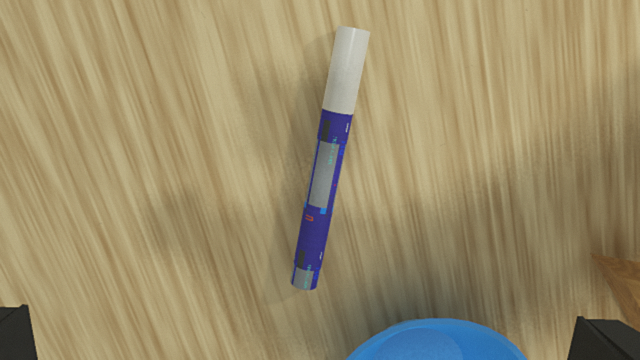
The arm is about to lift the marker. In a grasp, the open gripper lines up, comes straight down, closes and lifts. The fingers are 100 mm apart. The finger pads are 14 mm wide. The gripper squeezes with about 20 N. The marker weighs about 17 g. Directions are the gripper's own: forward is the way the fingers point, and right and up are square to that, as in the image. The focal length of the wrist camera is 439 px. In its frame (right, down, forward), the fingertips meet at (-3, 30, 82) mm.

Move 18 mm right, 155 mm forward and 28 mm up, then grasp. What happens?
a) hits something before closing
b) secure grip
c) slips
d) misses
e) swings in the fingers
b

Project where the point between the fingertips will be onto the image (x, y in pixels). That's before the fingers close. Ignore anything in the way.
(348, 98)

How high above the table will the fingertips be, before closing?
7 mm

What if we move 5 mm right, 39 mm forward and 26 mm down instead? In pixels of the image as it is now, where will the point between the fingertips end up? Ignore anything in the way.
(324, 332)

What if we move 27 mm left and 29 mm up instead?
(148, 188)

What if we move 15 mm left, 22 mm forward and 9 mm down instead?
(243, 312)

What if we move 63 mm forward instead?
(309, 216)

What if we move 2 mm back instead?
(303, 349)
